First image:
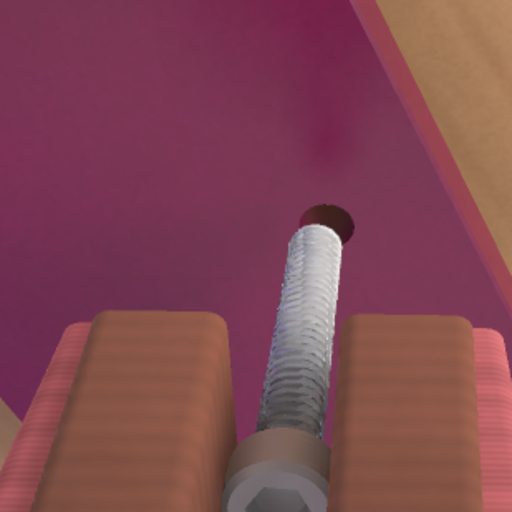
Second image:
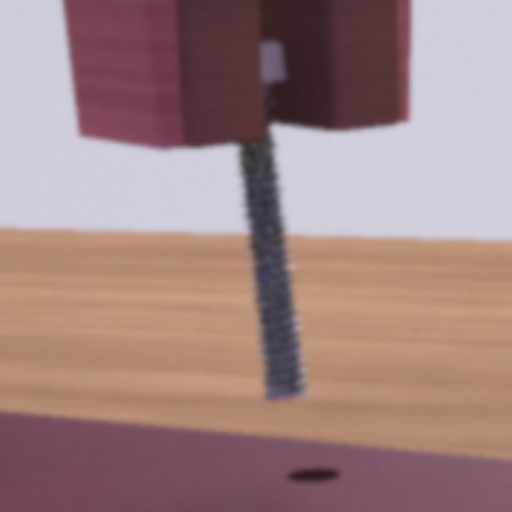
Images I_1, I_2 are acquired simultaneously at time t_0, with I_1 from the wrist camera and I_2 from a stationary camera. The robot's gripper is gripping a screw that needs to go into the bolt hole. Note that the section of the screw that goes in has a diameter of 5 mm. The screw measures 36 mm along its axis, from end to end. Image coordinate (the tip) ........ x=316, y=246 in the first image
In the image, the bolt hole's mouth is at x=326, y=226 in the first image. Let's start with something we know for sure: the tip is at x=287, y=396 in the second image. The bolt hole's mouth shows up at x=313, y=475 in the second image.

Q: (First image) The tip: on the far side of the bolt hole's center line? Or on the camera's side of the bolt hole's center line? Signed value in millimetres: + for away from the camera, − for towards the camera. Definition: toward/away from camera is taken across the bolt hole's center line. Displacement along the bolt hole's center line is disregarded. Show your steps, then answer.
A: The first image: tip at x=316, y=246, bolt hole at x=326, y=226
The second image: tip at x=287, y=396, bolt hole at x=313, y=475
Let g be the gap along the axis, d the offset away from the first image's camera, and s the offset to the right in the first image
s ≈ -0.8 mm
In the first image it looks 1.9 mm out along the axis: 0.6 g + 0.8 d = 1.9
In the second image it looks 8.2 mm out along the axis: 0.97 g - 0.23 d + 0.12 s = 8.2
Solving: g = 7.7 mm, d = -3.4 mm
Final answer: -3.4

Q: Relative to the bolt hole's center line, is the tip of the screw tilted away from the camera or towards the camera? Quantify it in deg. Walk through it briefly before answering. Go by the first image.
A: Tip at x=316, y=246
30 mm back along its center line: x=286, y=453
If it were straight, that would be at x=287, y=498
The difference has a component of 41.1 px towards the camera
At about 9.58 px/mm, that's 41.1 / 9.58 = 4.3 mm
Its rear end leans asin(4.3 / 30) = 8° that way, so its tip points away from the camera
Final answer: Away, 8°

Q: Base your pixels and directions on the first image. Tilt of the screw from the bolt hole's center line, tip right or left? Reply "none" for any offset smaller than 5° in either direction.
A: none
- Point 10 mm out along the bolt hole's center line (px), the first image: x=320, y=290
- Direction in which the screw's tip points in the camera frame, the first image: [-0.03, -0.44, 0.90]
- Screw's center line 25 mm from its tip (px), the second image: x=256, y=153
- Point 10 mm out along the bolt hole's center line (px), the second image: x=309, y=379
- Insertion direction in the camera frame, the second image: [0.03, 0.98, 0.19]
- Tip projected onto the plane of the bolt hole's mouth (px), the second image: x=290, y=469
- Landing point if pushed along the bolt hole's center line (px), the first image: x=321, y=198
